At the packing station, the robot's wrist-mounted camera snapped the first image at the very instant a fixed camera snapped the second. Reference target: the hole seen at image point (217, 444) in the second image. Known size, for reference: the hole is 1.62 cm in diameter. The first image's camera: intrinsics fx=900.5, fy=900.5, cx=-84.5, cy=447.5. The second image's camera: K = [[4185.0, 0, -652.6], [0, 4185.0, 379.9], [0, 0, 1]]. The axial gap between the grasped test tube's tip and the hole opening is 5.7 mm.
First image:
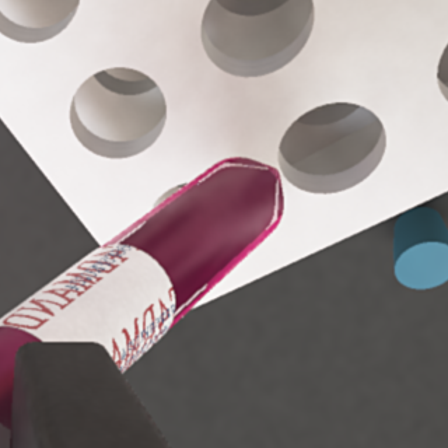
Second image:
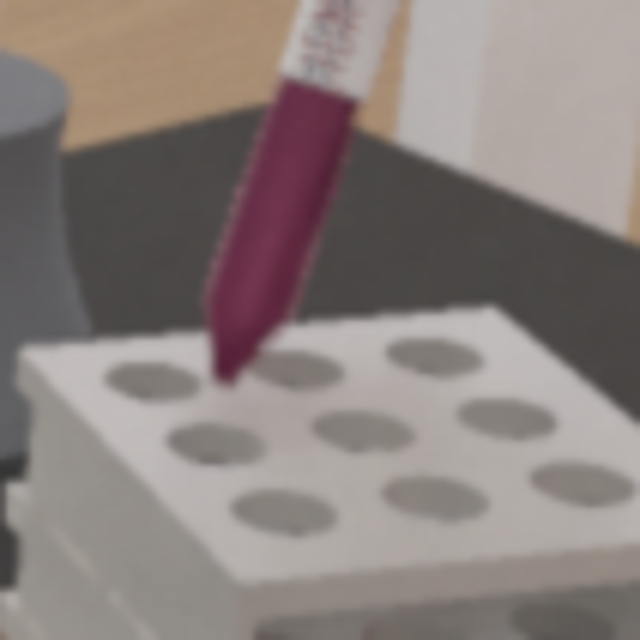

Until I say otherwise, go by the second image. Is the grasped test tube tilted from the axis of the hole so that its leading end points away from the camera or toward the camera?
toward
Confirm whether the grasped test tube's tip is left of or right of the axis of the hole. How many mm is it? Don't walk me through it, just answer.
left, 0.4 mm
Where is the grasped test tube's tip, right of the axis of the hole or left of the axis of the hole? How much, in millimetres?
left, 0.4 mm
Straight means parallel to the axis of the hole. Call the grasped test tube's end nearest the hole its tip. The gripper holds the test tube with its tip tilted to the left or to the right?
The tip is tilted to the left.
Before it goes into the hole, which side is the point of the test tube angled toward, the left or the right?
It's angled toward the left.
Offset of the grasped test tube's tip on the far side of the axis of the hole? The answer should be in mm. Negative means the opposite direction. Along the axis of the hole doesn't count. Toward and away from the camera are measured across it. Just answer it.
9.4
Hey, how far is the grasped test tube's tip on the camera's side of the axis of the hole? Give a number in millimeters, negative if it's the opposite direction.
-9.4
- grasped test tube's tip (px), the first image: (269, 176)
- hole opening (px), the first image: (331, 150)
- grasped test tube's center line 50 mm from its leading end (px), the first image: (122, 297)
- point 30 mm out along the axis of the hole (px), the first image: (341, 254)
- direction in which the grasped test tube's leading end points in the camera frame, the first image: [0.62, -0.50, 0.61]
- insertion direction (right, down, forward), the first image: [0.25, -0.71, 0.66]
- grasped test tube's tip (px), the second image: (220, 387)
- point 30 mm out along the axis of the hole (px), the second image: (236, 267)
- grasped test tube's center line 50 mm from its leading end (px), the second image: (323, 85)
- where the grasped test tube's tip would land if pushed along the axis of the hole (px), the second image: (216, 420)
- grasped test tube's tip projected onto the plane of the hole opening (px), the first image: (269, 159)
